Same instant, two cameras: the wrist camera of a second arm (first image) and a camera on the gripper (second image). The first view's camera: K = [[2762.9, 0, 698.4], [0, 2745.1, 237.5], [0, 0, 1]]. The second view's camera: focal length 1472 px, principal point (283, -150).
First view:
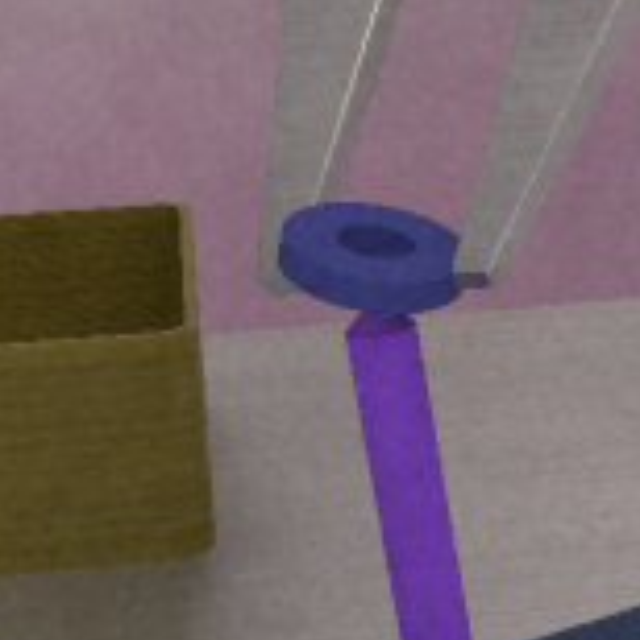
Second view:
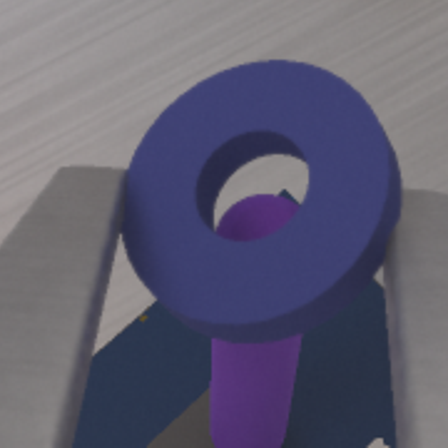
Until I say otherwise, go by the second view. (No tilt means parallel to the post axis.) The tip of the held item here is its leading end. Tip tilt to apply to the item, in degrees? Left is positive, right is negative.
+21°
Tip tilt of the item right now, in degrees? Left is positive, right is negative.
-21°
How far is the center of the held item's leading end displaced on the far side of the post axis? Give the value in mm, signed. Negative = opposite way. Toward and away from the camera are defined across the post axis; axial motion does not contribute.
+0.1
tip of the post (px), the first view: (378, 315)
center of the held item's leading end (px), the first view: (370, 273)
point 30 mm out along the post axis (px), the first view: (336, 80)
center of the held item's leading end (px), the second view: (268, 207)
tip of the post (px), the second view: (266, 235)
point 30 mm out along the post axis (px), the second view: (282, 66)
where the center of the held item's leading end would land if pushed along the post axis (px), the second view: (266, 233)
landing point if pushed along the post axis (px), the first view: (377, 315)
